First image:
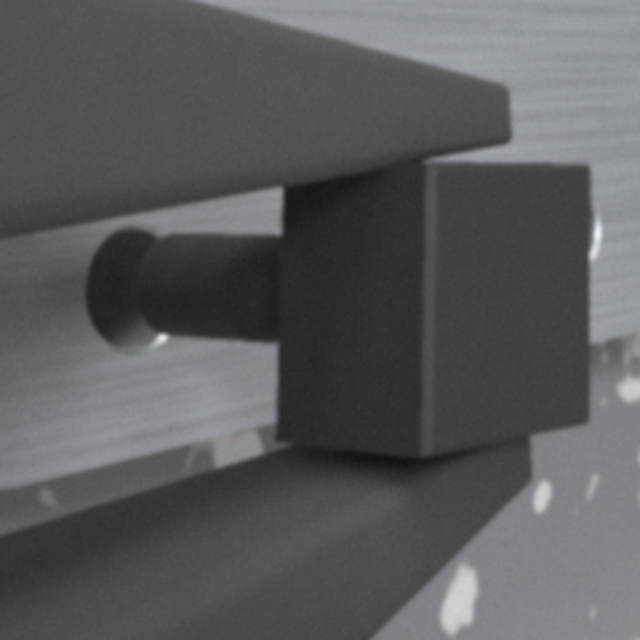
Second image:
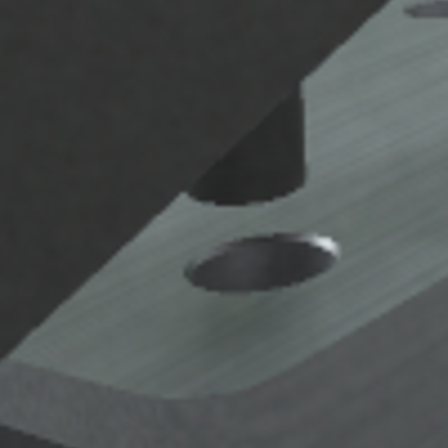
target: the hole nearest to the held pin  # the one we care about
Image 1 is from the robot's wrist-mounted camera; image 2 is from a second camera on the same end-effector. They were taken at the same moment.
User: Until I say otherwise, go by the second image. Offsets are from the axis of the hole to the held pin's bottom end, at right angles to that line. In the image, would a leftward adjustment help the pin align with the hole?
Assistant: No
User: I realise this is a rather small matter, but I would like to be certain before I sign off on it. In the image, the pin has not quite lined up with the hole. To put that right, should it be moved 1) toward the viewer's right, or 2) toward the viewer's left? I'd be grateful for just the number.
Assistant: 1
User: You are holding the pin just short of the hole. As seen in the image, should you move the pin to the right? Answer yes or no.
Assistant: Yes
